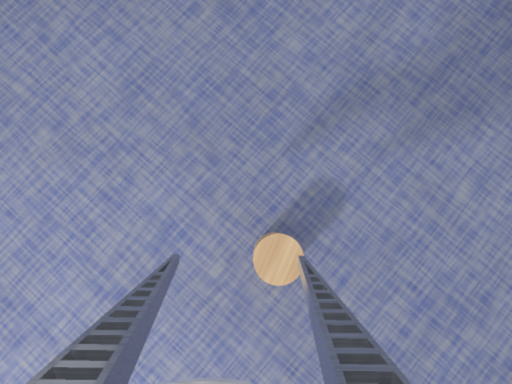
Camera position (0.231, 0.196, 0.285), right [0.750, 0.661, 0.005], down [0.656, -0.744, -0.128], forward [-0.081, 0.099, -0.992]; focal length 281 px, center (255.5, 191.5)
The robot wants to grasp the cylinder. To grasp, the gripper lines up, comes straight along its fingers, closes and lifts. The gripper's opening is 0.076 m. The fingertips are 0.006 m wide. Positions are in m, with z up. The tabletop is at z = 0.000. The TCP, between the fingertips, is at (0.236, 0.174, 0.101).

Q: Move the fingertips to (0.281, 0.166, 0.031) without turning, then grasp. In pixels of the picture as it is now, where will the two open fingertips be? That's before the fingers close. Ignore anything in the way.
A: (231, 291) and (318, 292)

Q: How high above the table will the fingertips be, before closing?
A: 0.031 m

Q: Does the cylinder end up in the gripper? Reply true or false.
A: false
